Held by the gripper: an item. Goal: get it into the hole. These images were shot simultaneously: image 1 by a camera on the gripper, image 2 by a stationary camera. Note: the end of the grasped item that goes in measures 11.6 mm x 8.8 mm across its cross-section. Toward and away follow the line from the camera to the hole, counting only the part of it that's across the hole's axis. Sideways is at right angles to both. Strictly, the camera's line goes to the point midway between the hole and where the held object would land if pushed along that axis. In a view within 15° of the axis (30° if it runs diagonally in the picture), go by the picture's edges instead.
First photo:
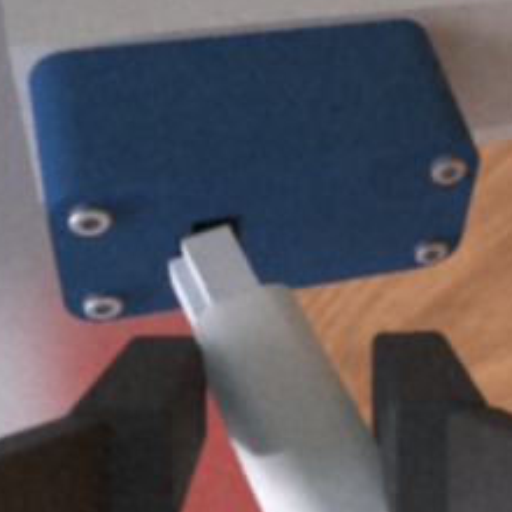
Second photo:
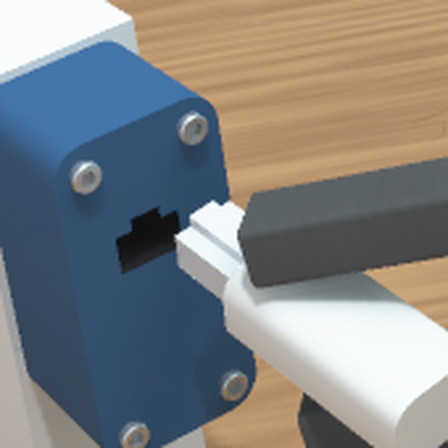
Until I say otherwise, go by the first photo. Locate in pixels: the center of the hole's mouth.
(217, 244)
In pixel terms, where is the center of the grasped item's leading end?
(208, 259)
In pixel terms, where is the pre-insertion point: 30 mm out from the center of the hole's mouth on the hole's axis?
(258, 416)
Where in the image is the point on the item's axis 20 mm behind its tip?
(260, 362)
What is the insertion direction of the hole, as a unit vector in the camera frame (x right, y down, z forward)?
[-0.32, -0.77, 0.56]
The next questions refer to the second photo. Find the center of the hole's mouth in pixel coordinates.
(149, 242)
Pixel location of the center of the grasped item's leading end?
(203, 233)
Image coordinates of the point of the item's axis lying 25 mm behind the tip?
(310, 313)
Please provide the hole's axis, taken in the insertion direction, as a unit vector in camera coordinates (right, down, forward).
[-0.49, -0.29, 0.82]
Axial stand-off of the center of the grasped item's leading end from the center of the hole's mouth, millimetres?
7.3 mm
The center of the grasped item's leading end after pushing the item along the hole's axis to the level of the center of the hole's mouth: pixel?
(178, 214)
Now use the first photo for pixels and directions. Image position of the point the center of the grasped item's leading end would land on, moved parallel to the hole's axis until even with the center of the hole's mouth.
(199, 220)
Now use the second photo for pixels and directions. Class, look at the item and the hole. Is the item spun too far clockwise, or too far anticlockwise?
anticlockwise
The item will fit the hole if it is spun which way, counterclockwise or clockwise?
clockwise
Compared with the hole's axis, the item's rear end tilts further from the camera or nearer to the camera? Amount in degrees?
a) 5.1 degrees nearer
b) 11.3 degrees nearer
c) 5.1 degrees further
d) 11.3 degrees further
d
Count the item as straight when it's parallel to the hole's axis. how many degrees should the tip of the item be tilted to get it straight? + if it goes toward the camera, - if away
-11.3°
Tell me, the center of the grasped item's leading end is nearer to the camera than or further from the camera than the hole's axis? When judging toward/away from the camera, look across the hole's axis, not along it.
Further
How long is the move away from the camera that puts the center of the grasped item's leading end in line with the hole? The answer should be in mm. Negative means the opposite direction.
-1.5
